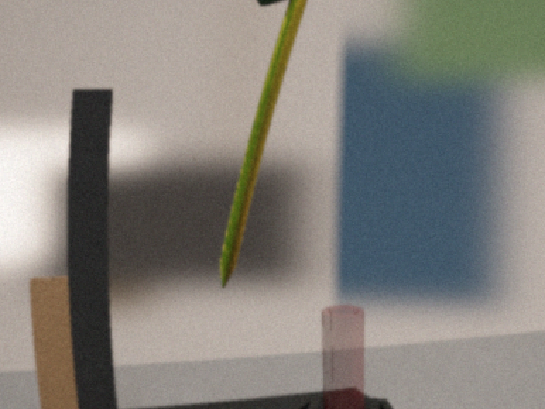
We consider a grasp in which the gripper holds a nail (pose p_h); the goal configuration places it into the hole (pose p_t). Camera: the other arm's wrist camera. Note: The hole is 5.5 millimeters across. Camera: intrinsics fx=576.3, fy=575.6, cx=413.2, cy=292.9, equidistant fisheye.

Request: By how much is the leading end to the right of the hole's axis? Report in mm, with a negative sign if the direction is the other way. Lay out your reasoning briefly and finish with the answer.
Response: Leading end at (223, 287), hole at (343, 309)
Gap along the axis ≈ 8.5 mm
Pushed straight in, it lands at (225, 328)
Its miss has a component of 118.6 px left
Scale that way ≈ 4.59 px/mm
Offset = 118.6 / 4.59 = 25.8 mm
Final answer: -25.8
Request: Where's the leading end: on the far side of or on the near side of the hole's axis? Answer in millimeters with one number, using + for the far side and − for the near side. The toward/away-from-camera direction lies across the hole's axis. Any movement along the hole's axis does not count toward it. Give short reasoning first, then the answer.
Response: Leading end at (223, 287), hole at (343, 309)
Gap along the axis ≈ 8.5 mm
Pushed straight in, it lands at (225, 328)
Its miss has a component of 15.7 px to the near side
Scale that way ≈ 1.27 px/mm
Offset = 15.7 / 1.27 = 12.4 mm
Final answer: -12.4
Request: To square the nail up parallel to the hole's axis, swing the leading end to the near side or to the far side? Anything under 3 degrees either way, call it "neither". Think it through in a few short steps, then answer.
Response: If it were straight, the nail would be seen about 77° from end-on
It's seen about 71° from end-on
Its back end leans 77 - 71 = 6° to the near side, so its leading end points to the far side
Final answer: near side
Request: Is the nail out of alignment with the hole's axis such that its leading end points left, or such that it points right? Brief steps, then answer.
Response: Leading end at (223, 287)
50 mm back along its center line: (285, 41)
If it were straight, that would be at (223, 37)
The difference has a component of 63.2 px right
At about 5.17 px/mm, that's 63.2 / 5.17 = 12.2 mm
Its back end leans asin(12.2 / 50) = 14° that way, so its leading end points left
Final answer: left
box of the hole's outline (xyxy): [331, 306, 355, 312]
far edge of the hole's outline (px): (342, 306)
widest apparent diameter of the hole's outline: 24 px
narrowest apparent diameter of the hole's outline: 6 px
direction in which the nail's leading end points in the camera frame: [-0.29, 0.92, 0.25]
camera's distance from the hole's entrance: 13.2 cm
